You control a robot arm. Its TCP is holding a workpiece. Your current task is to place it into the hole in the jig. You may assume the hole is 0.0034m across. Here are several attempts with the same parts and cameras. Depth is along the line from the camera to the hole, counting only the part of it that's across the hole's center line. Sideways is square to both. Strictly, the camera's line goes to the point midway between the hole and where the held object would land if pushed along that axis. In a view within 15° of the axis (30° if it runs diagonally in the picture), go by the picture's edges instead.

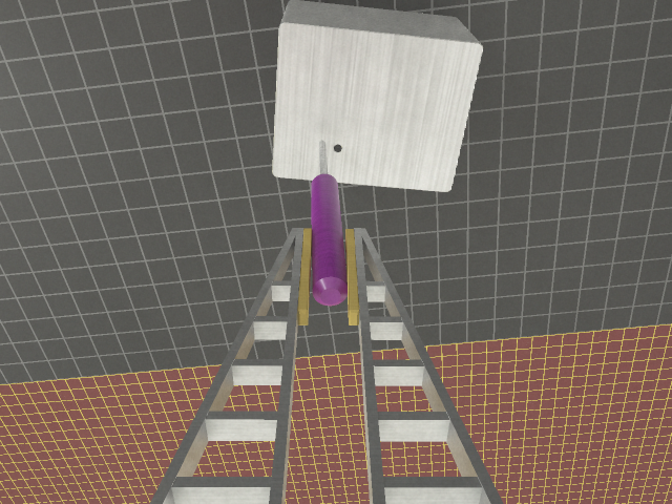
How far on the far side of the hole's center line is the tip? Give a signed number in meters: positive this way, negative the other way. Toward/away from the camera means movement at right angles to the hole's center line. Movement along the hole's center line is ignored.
-0.005
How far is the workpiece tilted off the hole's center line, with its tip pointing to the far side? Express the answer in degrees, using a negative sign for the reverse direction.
-0.3
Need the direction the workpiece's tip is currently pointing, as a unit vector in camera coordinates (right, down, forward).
[-0.04, -0.54, 0.84]

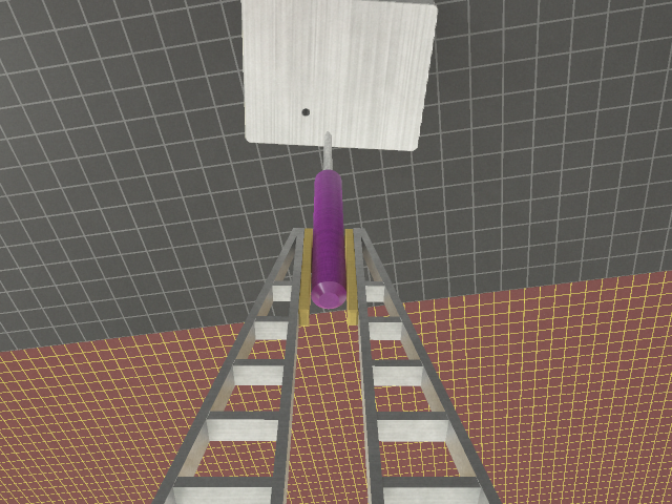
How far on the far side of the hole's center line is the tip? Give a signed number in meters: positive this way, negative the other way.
-0.002
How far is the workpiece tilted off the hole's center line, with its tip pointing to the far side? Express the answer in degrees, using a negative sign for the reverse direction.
-0.1
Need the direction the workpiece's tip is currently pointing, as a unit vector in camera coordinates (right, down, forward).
[-0.01, -0.58, 0.82]

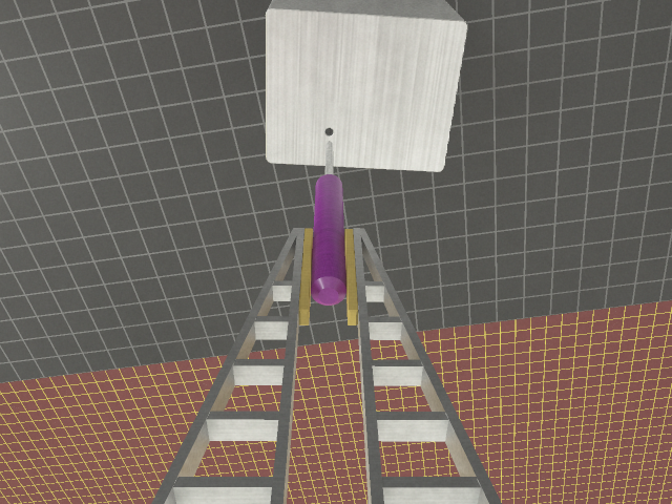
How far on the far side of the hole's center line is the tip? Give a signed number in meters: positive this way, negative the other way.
0.000
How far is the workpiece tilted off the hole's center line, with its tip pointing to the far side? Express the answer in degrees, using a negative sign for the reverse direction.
0.0
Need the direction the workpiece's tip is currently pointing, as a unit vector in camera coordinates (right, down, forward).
[-0.01, -0.53, 0.85]

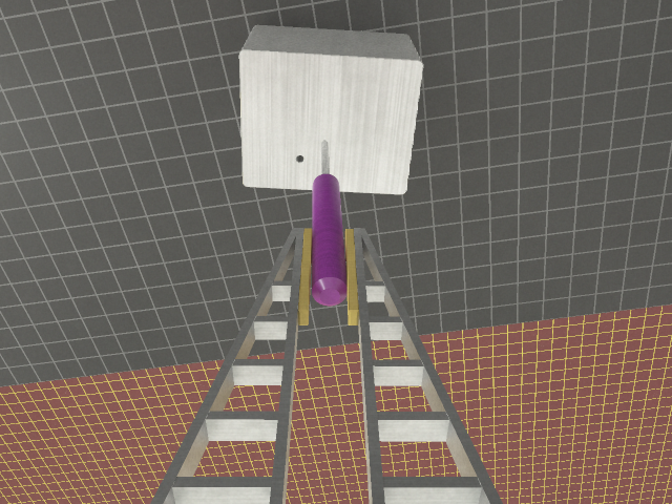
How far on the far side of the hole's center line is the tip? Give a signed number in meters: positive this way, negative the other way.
-0.020
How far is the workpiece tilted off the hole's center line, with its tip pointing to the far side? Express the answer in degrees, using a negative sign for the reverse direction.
-0.2
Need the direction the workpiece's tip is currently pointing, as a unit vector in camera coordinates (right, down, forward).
[-0.03, -0.54, 0.84]

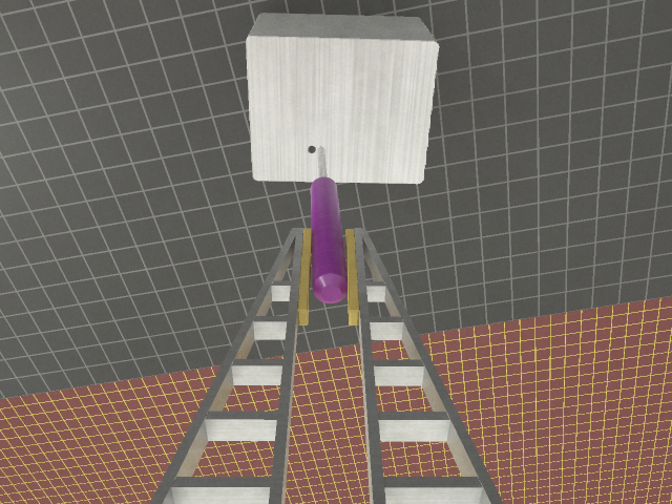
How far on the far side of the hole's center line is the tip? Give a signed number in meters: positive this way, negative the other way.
-0.008
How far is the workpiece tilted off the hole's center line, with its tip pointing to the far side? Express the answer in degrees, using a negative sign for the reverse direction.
1.4
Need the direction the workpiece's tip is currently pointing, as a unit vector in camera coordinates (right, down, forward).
[-0.05, -0.51, 0.86]

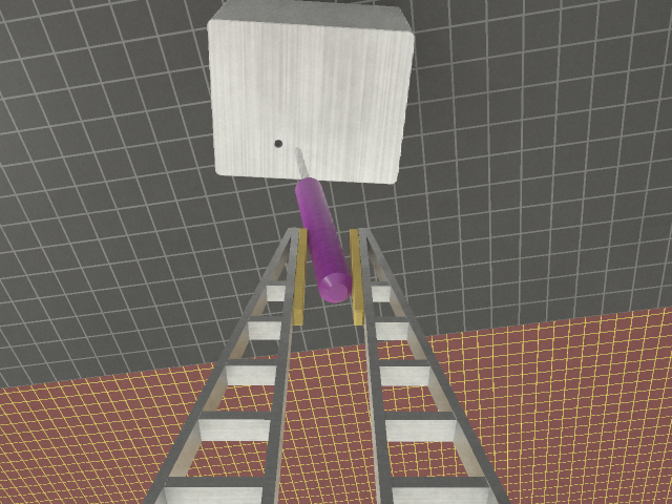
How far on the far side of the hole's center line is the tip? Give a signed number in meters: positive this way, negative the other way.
-0.002
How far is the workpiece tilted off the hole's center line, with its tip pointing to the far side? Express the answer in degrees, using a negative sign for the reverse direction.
3.5
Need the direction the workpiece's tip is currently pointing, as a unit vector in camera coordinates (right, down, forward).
[-0.16, -0.50, 0.85]

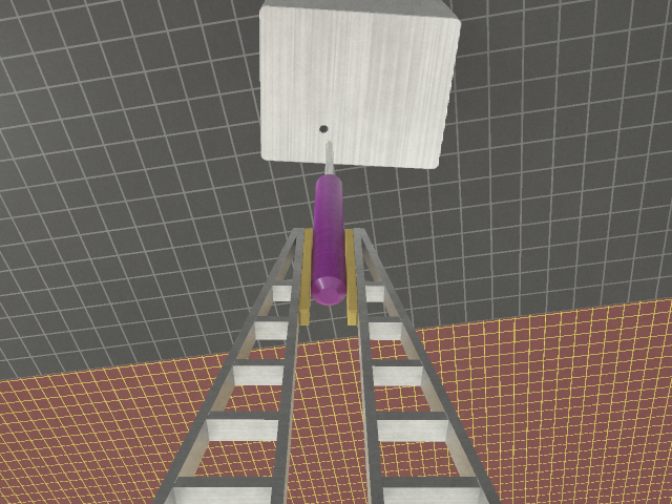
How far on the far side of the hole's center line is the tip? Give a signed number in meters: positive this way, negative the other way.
0.001
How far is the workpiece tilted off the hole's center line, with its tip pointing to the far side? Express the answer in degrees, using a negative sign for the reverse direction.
0.0
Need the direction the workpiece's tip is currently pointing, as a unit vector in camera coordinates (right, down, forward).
[-0.01, -0.53, 0.85]

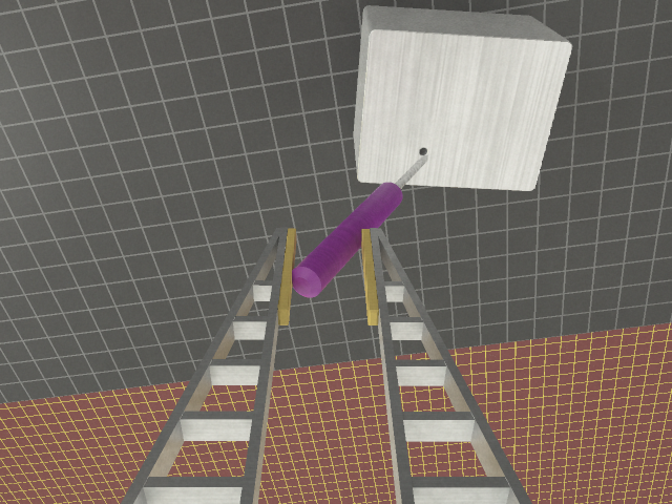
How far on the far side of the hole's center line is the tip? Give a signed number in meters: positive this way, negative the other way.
-0.003
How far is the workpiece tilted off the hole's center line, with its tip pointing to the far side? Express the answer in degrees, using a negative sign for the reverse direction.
12.6
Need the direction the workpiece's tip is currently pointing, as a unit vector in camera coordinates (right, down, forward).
[0.43, -0.45, 0.79]
